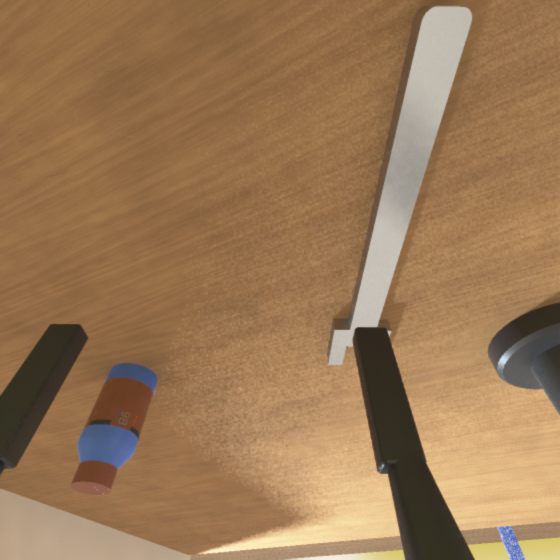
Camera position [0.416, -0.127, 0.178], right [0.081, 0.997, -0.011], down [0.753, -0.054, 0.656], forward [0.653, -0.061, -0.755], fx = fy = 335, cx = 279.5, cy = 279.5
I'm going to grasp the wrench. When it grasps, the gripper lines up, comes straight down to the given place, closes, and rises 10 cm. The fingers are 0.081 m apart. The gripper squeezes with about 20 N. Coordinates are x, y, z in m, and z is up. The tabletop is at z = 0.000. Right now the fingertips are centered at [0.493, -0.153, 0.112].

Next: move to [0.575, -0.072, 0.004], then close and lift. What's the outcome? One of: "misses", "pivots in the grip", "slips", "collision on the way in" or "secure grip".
secure grip

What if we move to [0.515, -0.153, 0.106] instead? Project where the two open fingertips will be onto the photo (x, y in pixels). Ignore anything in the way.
[121, 359] and [346, 361]

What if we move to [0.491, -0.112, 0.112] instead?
[216, 322] and [493, 325]

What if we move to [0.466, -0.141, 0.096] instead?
[106, 224] and [391, 226]

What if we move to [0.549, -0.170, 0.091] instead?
[125, 377] and [300, 379]

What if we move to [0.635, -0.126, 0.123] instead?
[242, 514] and [390, 516]
